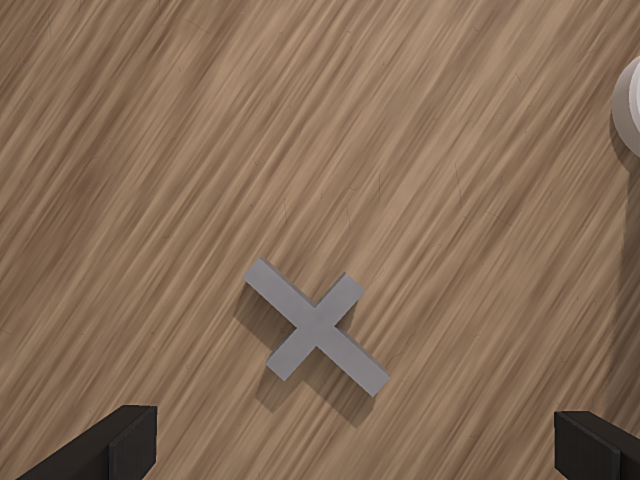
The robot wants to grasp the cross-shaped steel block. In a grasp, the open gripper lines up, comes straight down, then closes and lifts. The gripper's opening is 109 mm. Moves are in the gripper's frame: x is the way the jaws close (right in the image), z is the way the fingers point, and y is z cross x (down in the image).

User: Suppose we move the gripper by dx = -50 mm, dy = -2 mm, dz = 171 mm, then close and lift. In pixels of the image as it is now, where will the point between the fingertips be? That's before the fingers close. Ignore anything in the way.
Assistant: [261, 322]

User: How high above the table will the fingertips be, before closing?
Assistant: 14 mm

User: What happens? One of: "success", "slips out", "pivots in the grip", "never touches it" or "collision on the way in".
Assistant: collision on the way in

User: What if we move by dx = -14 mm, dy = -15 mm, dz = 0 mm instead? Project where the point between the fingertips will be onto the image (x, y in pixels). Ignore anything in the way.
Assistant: [303, 382]

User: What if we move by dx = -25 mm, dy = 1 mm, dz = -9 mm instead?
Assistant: [258, 452]

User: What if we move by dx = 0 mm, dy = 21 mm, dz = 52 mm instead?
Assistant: [343, 433]

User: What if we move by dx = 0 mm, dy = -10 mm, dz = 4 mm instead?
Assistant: [354, 396]
